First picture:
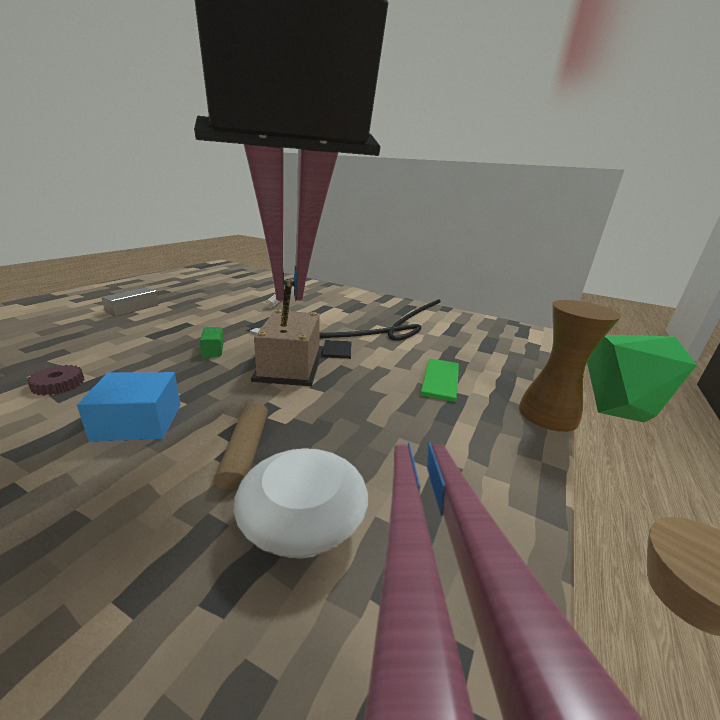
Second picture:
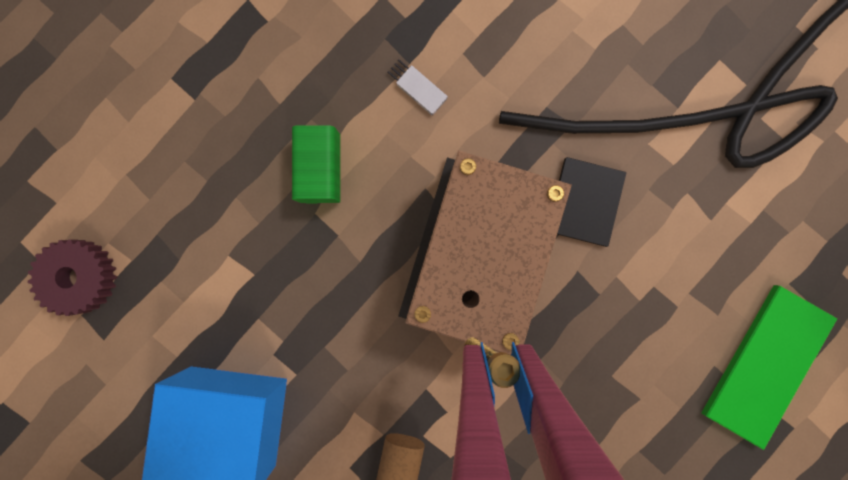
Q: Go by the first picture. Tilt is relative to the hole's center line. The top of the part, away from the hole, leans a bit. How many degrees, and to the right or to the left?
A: 7.8° to the right
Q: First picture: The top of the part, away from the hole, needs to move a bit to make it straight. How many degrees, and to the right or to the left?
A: 7.8° to the left
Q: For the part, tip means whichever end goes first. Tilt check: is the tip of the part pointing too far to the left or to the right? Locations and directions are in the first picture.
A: left
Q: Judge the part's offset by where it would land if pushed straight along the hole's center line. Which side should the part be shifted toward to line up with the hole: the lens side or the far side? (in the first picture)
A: the far side
